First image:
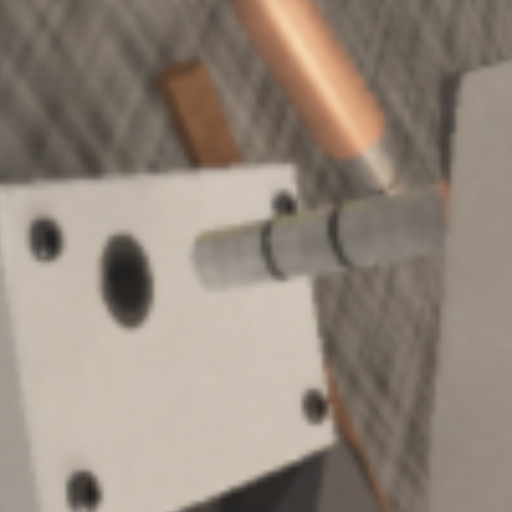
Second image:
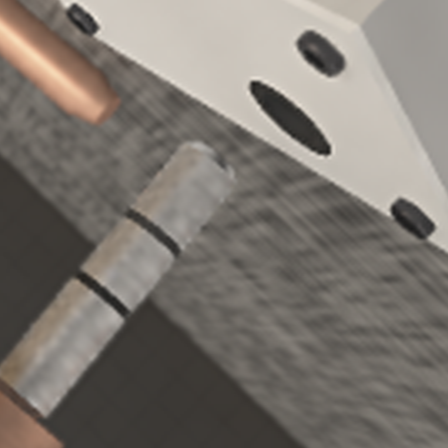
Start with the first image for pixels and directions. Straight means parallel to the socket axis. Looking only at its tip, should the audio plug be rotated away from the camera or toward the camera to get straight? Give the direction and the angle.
Toward the camera, 2°

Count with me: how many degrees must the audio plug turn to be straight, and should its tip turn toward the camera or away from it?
2 degrees, toward the camera.

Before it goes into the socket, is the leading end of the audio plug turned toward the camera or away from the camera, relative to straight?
away

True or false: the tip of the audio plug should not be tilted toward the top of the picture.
False

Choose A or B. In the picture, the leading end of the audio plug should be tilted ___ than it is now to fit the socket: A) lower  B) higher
B

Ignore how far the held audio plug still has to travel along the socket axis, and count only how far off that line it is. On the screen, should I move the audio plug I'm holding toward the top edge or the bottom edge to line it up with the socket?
bottom

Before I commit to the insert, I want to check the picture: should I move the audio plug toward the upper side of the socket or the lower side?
Move it toward the lower side in the picture.

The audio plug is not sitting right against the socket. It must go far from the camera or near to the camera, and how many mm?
Near to the camera, by 4 mm.

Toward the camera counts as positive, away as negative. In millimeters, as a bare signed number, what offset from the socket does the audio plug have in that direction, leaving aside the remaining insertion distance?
-4
